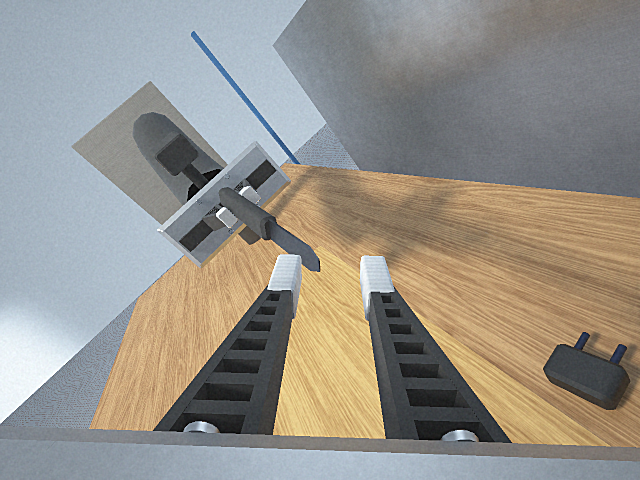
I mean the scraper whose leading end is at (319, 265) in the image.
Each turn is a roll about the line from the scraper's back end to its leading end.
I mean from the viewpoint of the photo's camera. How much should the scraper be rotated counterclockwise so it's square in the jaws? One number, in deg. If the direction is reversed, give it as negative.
+31

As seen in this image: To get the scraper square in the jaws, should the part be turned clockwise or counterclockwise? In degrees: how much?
counterclockwise, 31°
